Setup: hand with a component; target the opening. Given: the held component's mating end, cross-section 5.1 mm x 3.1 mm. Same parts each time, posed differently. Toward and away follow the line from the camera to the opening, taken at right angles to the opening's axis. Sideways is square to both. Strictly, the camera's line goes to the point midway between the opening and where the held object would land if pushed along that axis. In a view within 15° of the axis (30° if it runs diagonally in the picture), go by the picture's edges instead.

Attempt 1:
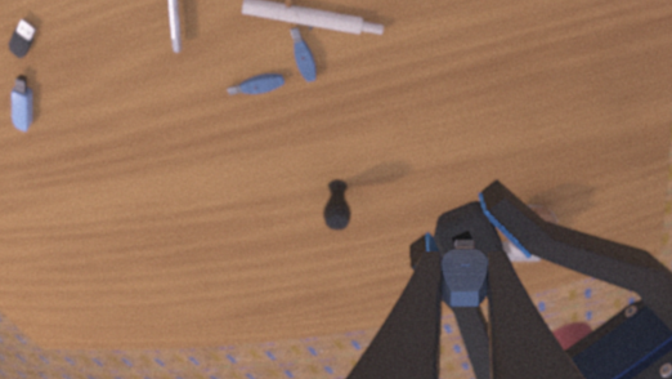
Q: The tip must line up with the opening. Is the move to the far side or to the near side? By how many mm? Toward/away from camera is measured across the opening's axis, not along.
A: 0.9 mm to the near side
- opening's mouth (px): [462, 239]
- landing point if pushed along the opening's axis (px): [464, 242]
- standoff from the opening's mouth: 3.0 mm

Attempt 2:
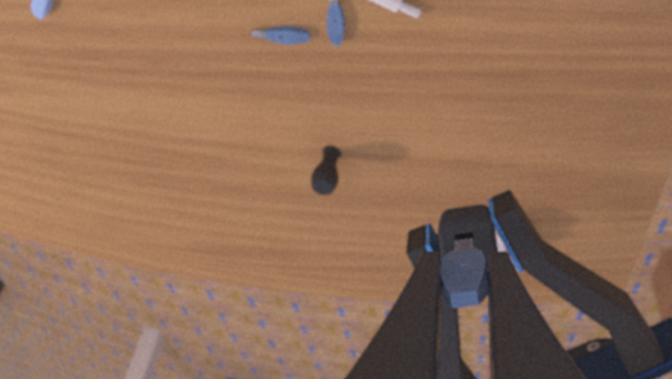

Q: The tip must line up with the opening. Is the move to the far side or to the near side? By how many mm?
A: 0.0 mm
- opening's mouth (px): [464, 238]
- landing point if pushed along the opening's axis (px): [464, 238]
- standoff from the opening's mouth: 5.8 mm

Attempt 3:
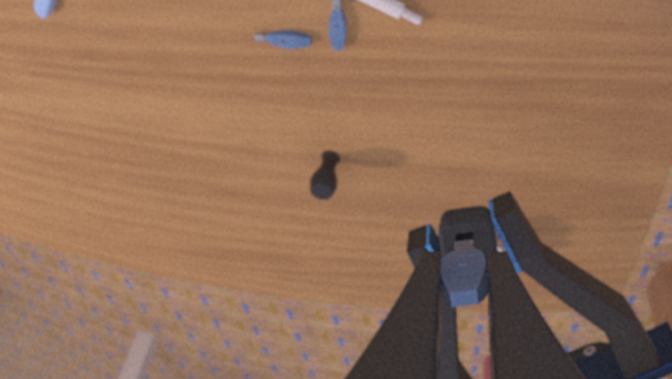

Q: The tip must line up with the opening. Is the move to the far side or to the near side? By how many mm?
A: 0.0 mm
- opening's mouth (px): [464, 238]
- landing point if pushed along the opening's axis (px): [464, 238]
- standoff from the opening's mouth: 7.8 mm

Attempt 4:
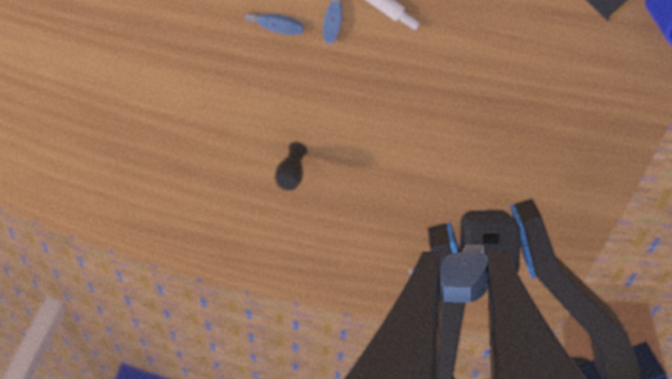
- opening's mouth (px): [491, 238]
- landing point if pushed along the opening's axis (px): [469, 240]
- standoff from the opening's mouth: 11.0 mm

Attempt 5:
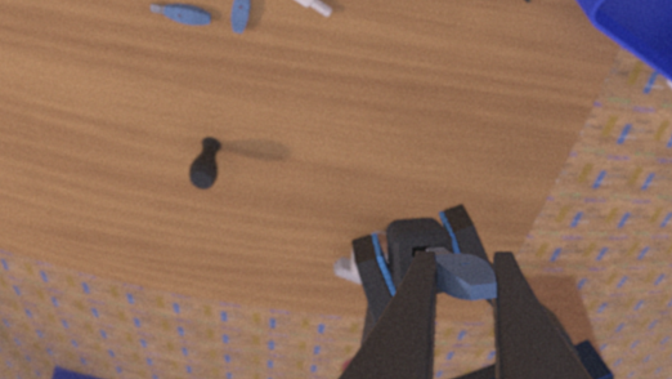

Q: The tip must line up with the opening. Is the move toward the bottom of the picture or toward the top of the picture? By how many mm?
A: 0.5 mm up
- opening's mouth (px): [421, 251]
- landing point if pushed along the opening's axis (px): [434, 252]
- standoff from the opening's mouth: 0.4 mm

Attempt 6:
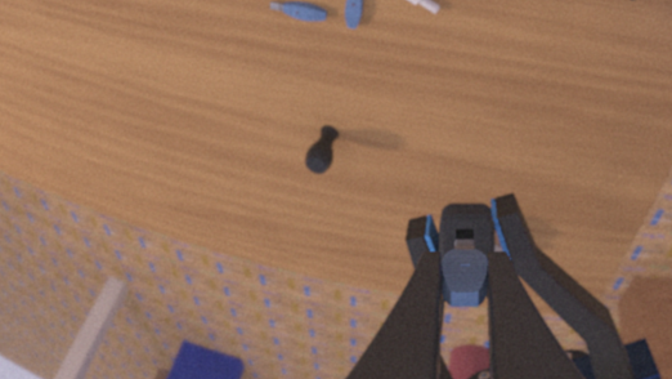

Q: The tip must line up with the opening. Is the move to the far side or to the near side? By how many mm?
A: 0.0 mm
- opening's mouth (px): [464, 233]
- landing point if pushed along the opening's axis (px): [464, 233]
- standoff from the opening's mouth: 10.7 mm
